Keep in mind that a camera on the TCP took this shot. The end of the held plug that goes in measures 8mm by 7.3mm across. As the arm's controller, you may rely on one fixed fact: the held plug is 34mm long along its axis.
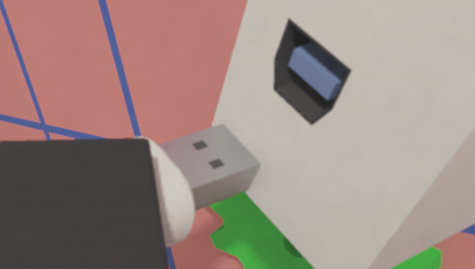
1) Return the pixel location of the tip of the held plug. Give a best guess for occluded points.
(233, 162)
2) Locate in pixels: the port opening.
(305, 76)
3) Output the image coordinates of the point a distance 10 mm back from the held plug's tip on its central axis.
(172, 184)
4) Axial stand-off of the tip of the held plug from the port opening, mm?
0.6 mm
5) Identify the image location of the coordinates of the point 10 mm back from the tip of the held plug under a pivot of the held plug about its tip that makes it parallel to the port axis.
(171, 190)
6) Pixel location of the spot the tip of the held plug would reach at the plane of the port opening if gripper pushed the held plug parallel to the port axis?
(236, 161)
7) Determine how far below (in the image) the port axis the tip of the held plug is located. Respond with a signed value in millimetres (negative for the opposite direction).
6.0
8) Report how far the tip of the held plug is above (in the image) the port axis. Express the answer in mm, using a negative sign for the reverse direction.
-6.0
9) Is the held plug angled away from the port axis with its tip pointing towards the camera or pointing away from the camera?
away
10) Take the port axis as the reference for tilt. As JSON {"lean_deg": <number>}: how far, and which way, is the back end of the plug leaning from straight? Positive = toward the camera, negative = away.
{"lean_deg": 5.6}
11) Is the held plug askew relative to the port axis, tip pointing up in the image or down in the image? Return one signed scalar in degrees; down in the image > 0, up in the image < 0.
3.9
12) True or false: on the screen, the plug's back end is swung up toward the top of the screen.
True
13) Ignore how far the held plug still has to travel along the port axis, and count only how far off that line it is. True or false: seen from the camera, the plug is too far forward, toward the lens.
False
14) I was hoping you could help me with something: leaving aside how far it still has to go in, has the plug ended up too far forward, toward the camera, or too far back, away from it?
back
